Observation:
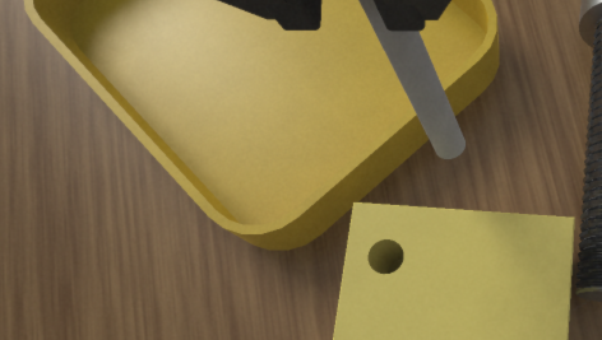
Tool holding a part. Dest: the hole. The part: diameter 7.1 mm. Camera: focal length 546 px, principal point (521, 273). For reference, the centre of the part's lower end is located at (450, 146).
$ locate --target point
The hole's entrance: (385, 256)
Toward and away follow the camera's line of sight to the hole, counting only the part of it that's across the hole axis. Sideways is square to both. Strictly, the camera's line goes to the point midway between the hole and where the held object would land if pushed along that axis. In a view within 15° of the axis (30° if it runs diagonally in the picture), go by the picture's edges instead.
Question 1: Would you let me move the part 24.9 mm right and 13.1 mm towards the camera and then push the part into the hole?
No. That move goes the wrong way. Swing the part's rear end 3° right and 17° towards the camera, pivoting on its tip. Move the part 24.9 mm left and 13.1 mm towards the camera. Then slide it straight in.
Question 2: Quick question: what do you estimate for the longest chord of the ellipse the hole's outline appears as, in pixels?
36
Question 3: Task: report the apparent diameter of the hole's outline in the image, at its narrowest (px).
34
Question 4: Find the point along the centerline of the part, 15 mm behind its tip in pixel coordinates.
(428, 98)
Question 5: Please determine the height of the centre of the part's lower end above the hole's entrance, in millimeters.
8.3
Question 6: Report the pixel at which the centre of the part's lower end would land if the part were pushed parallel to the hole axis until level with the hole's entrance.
(455, 162)
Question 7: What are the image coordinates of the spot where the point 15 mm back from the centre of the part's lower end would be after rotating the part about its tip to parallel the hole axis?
(440, 112)
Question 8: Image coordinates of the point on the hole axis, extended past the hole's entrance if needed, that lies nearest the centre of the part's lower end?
(376, 246)
